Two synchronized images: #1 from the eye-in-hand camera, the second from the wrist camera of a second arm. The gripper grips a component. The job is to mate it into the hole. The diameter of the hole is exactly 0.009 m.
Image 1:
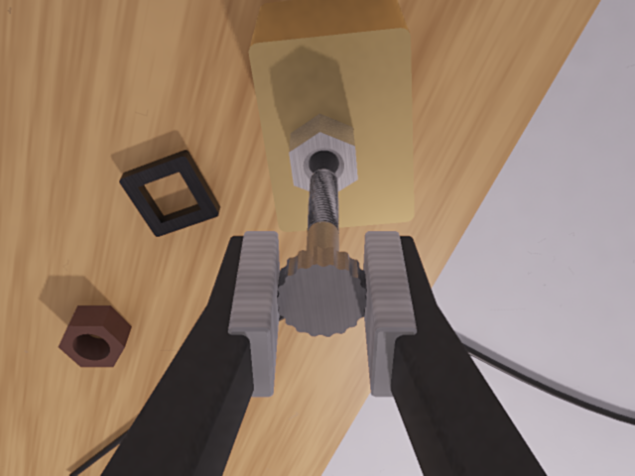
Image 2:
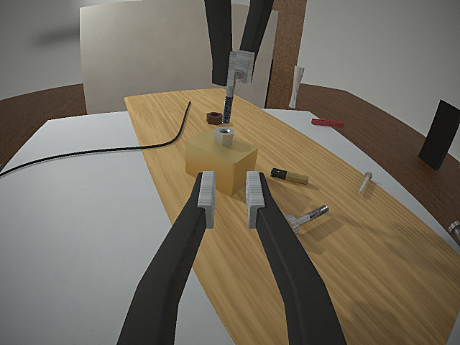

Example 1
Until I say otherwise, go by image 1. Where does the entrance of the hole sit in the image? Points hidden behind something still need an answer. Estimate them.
(323, 166)
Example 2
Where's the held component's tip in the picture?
(323, 181)
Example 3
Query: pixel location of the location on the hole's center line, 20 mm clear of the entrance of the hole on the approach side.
(324, 203)
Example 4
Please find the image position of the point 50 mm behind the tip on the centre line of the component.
(322, 290)
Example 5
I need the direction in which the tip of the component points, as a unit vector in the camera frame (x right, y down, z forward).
[0.02, -0.54, 0.84]
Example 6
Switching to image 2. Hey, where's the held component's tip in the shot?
(225, 122)
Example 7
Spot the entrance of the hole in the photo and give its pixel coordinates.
(224, 130)
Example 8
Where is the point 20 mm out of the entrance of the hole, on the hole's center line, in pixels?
(226, 112)
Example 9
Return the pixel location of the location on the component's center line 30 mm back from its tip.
(229, 94)
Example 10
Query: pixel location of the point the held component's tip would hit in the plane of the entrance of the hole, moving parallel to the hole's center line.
(224, 130)
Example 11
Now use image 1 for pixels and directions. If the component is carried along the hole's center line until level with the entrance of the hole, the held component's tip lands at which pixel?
(323, 164)
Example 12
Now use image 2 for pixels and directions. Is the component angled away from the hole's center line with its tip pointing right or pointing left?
left
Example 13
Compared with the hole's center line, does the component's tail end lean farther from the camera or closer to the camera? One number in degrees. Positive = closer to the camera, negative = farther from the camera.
+1
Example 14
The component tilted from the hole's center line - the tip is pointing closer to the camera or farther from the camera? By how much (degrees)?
farther, 1 degree
